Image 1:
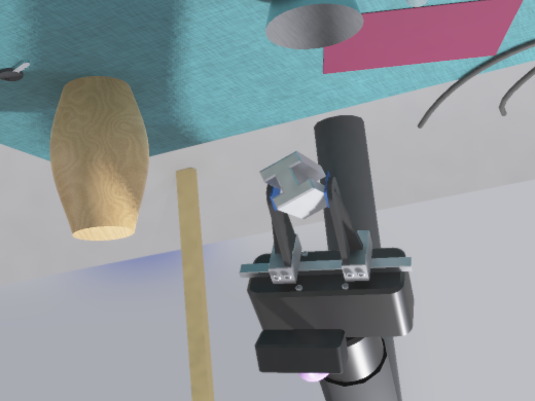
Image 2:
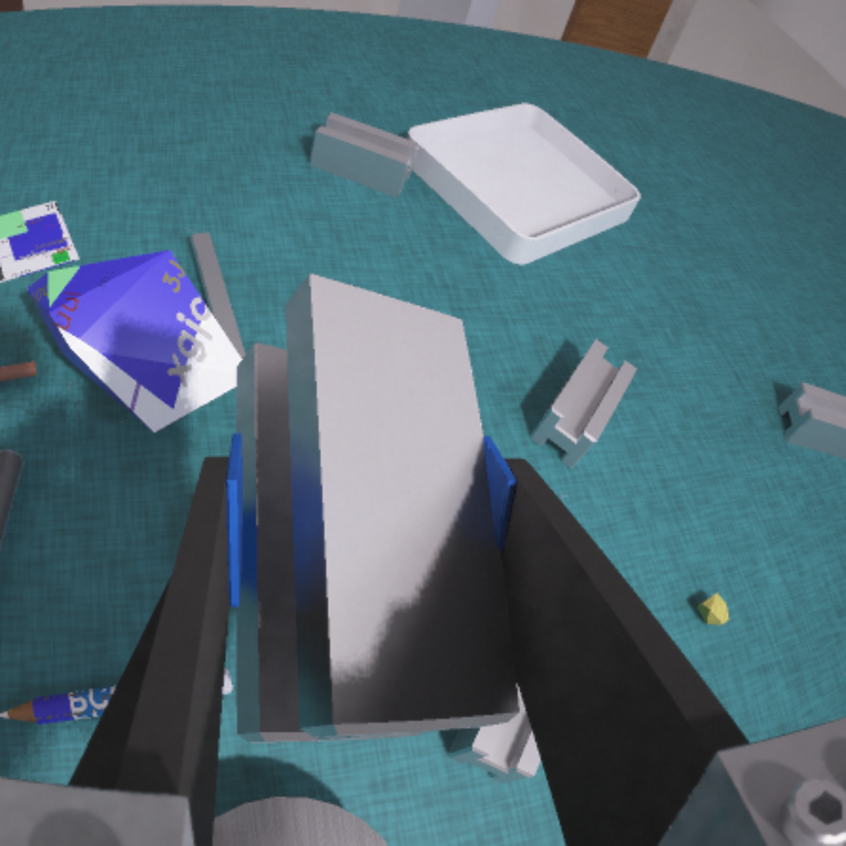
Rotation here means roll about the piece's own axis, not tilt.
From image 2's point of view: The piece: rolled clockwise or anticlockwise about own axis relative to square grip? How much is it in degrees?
24° clockwise
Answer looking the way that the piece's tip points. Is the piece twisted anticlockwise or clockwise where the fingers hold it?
clockwise
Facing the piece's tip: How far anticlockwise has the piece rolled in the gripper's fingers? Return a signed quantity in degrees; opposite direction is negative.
24
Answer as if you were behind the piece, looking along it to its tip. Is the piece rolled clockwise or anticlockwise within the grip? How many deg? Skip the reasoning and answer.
24° clockwise
